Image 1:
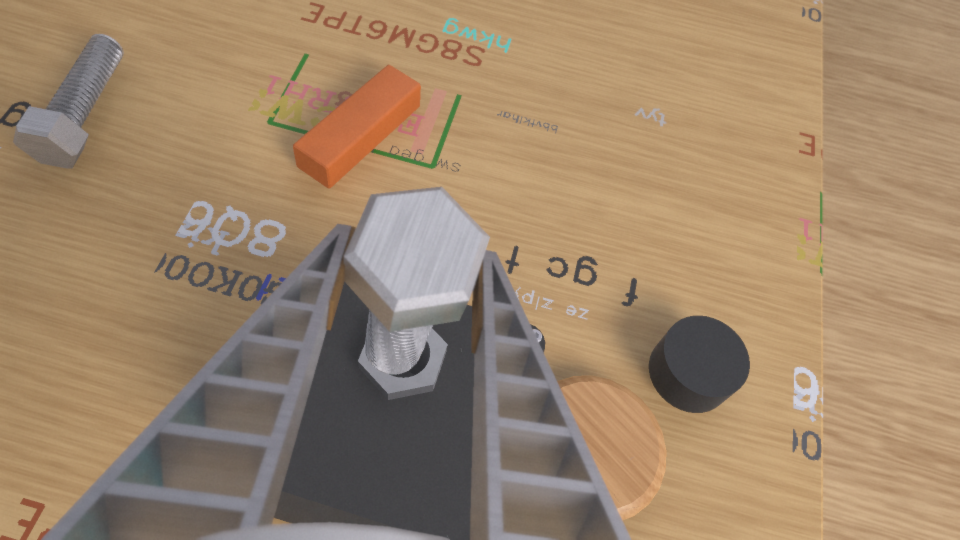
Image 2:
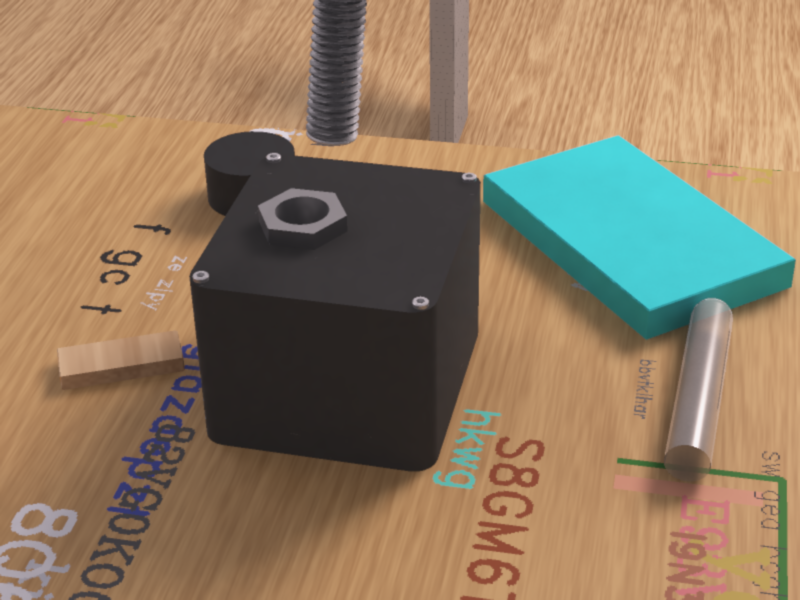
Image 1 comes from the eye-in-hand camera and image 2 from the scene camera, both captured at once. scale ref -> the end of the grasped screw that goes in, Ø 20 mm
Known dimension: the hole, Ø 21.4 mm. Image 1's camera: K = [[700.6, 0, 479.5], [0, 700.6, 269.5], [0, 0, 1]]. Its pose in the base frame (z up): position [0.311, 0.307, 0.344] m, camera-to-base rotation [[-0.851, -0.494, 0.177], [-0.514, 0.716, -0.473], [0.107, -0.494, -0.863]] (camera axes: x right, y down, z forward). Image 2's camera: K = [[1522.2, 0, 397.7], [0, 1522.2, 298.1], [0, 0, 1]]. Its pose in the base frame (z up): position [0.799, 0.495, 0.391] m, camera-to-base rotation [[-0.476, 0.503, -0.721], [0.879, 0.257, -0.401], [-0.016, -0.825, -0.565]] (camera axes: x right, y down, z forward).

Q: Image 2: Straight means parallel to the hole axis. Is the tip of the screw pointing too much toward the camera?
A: Yes
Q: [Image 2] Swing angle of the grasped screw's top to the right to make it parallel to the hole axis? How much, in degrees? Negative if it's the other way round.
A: -5.9
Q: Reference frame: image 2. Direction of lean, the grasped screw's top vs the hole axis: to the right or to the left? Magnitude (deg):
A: right, 5.9°
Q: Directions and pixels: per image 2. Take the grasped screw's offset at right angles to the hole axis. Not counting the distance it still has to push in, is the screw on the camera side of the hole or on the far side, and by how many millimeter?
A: On the camera side, 3.5 mm.
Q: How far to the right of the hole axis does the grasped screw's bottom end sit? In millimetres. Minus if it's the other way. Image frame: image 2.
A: 12.8
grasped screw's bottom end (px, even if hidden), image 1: (393, 347)
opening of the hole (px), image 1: (403, 352)
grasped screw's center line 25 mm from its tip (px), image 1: (399, 324)
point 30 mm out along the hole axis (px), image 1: (404, 319)
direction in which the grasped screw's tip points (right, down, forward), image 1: [-0.19, 0.40, 0.90]
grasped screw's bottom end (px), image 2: (331, 136)
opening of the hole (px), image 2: (302, 210)
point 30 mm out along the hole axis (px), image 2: (297, 142)
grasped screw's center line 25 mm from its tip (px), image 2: (335, 73)
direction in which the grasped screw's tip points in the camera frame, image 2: [-0.08, 0.87, 0.49]
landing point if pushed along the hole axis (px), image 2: (335, 213)
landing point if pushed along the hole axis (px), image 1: (393, 382)
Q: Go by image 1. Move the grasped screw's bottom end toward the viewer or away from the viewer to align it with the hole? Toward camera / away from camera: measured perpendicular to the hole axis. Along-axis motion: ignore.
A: away
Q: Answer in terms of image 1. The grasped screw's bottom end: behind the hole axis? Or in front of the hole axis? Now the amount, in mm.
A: in front, 12.7 mm
